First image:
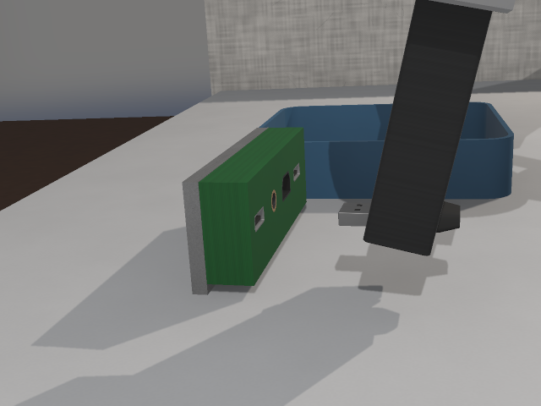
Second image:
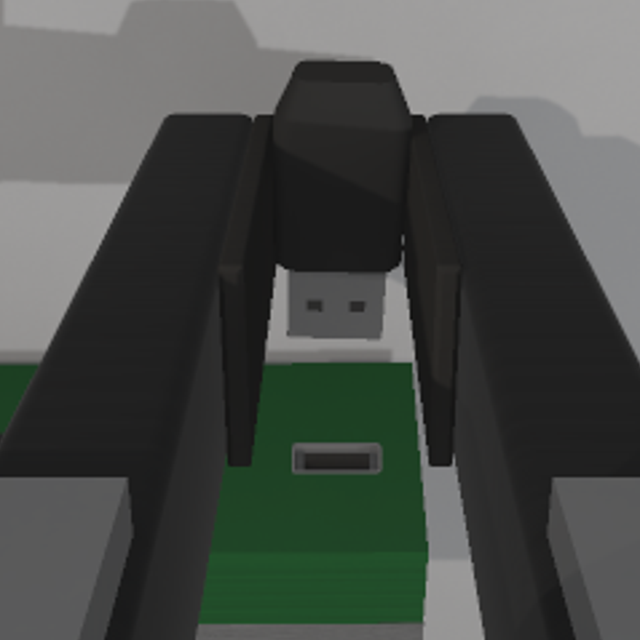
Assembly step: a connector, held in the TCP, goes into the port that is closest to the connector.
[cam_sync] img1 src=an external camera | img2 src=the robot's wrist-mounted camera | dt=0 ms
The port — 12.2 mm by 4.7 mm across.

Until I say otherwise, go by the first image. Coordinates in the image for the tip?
(341, 213)
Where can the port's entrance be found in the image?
(259, 219)
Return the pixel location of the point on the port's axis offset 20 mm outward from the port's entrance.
(318, 219)
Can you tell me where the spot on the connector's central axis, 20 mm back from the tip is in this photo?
(403, 215)
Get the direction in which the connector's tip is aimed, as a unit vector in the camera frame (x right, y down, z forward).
[-0.97, -0.02, 0.26]
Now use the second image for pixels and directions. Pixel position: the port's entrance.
(336, 457)
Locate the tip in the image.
(334, 327)
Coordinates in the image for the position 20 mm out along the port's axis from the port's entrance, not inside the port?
(336, 358)
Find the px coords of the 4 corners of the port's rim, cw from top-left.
(295, 445), (378, 445), (379, 470), (294, 471)
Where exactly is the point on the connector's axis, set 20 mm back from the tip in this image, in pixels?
(339, 202)
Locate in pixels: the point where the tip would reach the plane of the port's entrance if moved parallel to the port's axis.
(335, 470)
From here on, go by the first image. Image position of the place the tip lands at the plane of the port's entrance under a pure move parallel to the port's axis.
(259, 212)
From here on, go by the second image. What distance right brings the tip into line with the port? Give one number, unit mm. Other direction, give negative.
0
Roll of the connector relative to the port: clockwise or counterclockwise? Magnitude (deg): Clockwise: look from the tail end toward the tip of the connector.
0.2° clockwise
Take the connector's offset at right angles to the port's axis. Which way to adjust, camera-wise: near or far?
Far.
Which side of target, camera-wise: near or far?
Near.
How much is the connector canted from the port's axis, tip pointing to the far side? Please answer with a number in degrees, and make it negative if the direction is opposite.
0.0
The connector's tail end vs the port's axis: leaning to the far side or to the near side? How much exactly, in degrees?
0.0°
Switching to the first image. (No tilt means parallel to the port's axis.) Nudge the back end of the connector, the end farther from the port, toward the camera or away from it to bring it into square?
Away from it
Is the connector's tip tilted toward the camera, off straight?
No.
